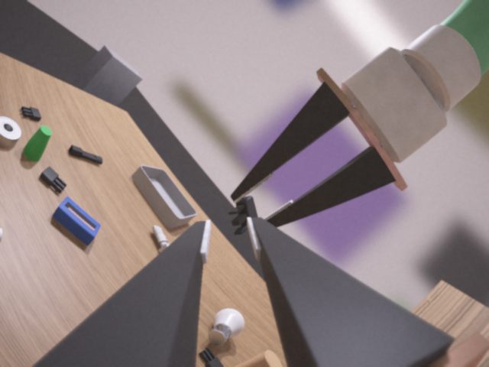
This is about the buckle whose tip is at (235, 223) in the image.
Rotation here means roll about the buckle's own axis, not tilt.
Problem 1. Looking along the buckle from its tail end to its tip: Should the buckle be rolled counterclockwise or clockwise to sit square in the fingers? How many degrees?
24 degrees clockwise
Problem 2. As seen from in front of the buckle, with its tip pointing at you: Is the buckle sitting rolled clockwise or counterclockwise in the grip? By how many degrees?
24 degrees clockwise
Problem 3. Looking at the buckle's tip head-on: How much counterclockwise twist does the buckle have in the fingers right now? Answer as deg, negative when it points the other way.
-24
